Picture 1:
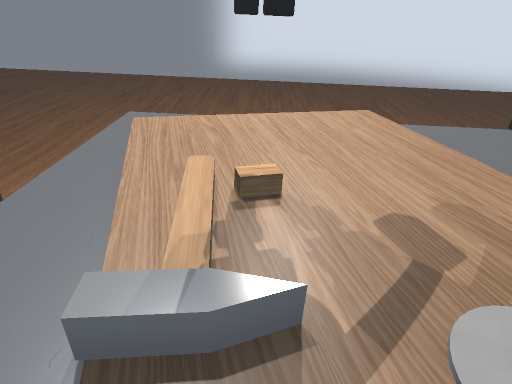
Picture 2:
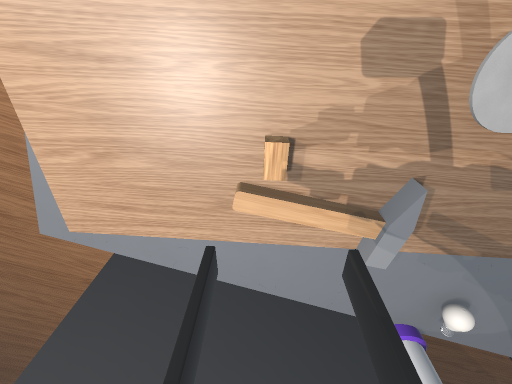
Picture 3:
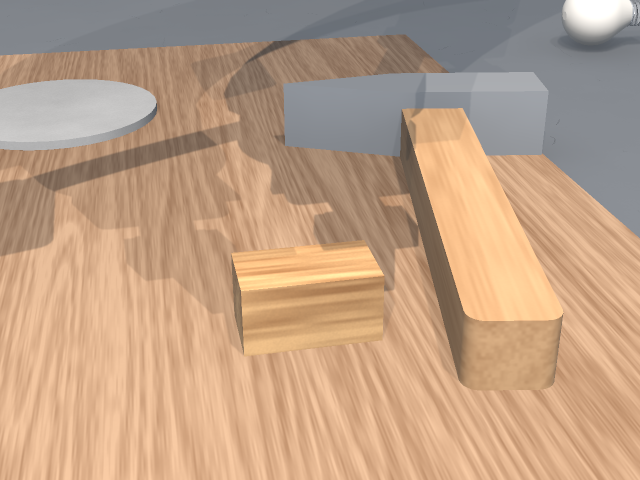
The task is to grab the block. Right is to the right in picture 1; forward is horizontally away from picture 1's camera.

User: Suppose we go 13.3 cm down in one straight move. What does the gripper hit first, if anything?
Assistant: Nothing
